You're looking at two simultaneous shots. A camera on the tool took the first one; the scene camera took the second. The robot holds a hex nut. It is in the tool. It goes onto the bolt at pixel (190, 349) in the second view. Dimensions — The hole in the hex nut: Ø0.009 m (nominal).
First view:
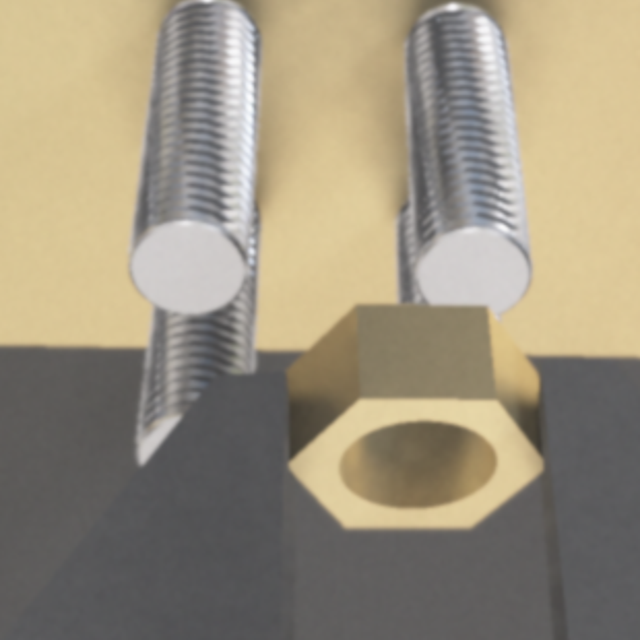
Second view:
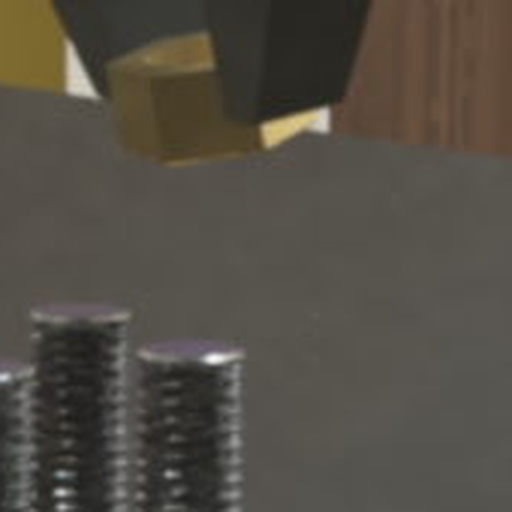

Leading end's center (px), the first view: (412, 368)
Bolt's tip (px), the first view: (473, 276)
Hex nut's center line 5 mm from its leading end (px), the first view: (416, 439)
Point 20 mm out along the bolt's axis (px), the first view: (490, 488)
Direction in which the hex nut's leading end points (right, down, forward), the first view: [-0.07, -0.78, 0.62]
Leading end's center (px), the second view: (220, 138)
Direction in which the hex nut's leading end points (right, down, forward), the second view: [0.13, 0.96, 0.24]
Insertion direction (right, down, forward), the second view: [-0.03, 1.00, 0.07]
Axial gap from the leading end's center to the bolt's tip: 14.8 mm
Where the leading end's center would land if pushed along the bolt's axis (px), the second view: (216, 334)
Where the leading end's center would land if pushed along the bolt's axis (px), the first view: (406, 218)

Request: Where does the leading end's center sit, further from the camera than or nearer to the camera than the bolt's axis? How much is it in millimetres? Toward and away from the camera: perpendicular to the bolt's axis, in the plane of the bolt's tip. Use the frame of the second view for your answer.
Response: Further, 6.2 mm

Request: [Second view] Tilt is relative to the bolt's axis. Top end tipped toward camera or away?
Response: toward

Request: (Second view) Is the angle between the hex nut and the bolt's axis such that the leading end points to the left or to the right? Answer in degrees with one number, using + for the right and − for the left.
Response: +11

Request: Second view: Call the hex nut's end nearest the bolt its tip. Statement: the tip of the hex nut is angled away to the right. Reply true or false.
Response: true

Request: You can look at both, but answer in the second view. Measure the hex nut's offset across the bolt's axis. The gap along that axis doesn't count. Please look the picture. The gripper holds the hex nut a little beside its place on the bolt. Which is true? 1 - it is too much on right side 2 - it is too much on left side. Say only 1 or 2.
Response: 1

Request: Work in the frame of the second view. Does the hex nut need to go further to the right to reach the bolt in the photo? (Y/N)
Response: N

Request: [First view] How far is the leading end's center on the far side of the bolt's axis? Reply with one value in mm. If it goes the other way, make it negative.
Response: -5.0
